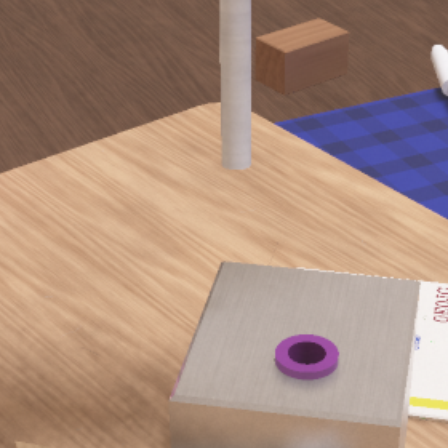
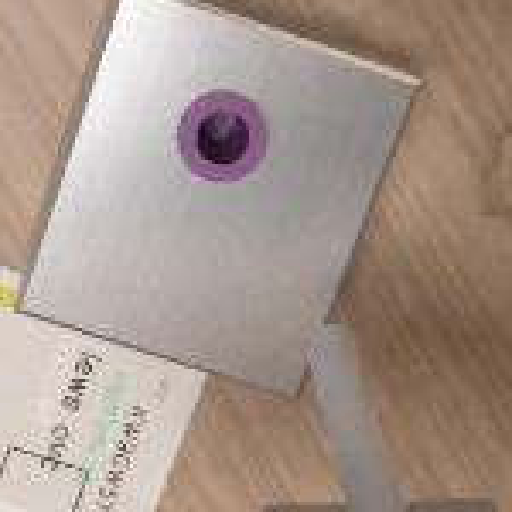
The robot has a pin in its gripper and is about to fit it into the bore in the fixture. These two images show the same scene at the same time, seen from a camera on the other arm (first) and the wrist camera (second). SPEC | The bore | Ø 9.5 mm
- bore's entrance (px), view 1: (306, 352)
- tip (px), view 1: (236, 164)
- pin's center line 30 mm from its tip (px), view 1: (235, 42)
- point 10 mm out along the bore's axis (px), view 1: (307, 319)
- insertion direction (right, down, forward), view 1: [-0.02, 0.81, 0.58]
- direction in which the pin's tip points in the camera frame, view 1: [-0.02, 0.88, 0.47]
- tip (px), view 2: (328, 344)
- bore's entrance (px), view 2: (222, 138)
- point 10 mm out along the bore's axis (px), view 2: (227, 147)
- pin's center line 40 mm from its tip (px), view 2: (364, 468)
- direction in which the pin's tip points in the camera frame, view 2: [0.00, -0.42, 0.91]
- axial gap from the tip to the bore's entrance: 39.5 mm
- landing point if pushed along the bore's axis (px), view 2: (297, 283)
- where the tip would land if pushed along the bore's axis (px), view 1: (237, 298)
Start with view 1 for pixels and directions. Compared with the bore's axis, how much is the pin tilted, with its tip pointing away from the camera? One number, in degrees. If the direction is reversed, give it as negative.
-8
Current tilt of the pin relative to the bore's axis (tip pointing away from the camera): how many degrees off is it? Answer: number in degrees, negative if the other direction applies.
-8
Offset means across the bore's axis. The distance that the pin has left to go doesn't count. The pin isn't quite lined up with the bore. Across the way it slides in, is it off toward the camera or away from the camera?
away
